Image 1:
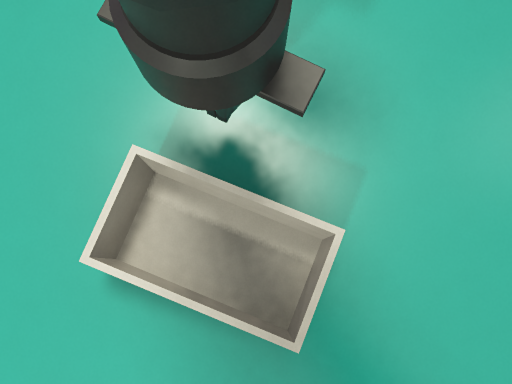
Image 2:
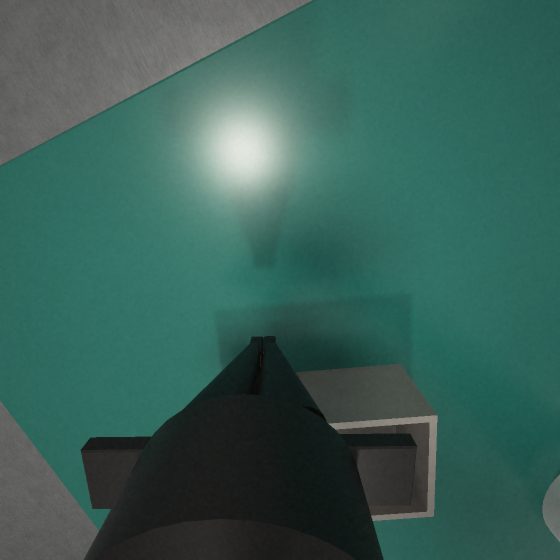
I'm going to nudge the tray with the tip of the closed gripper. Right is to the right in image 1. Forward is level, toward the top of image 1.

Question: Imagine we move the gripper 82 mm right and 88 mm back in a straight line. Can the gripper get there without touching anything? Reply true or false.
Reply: false
